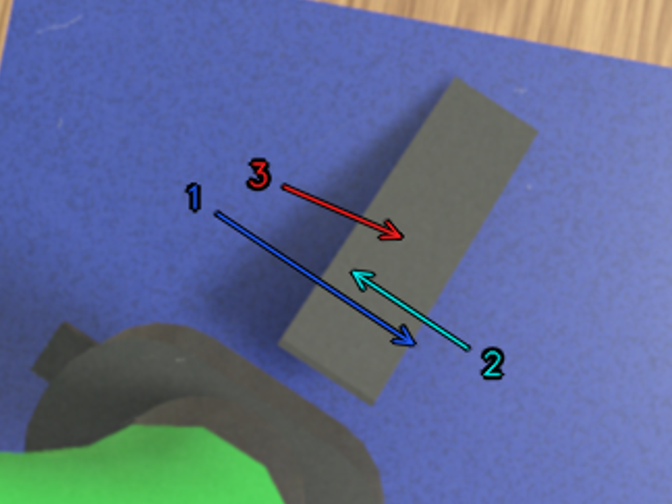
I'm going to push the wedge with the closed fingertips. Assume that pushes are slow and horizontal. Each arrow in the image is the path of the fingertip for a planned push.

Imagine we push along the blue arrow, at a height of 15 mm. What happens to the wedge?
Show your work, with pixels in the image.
The push goes from (217, 213) to (412, 343).
In the image, it goes mostly right.
The center of mass is at (390, 268).
The push's line passes below the center of mass.
Pushing right, below the center of mass, turns it counterclockwise.
Answer: It slides, and turns counterclockwise by about 50° (seen from above).
